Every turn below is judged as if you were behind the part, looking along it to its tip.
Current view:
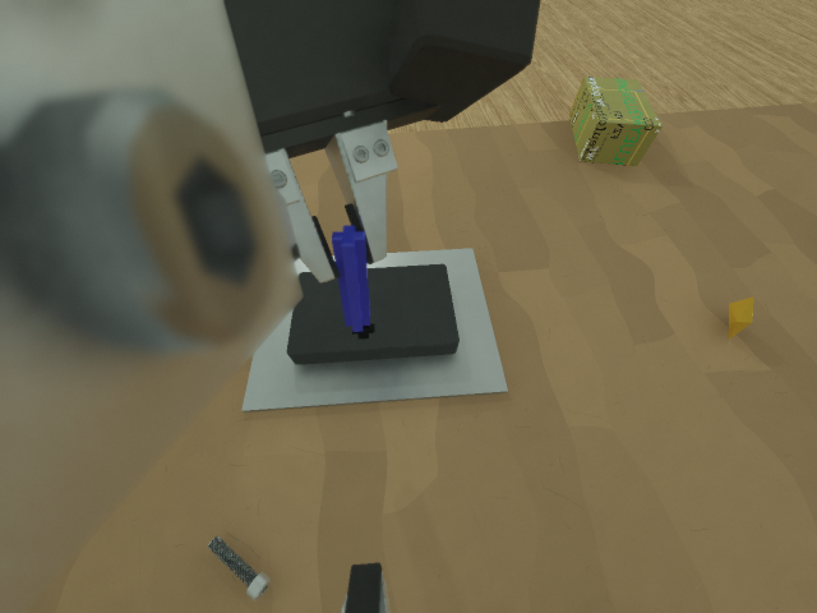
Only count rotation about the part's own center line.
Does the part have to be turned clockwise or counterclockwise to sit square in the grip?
Counterclockwise
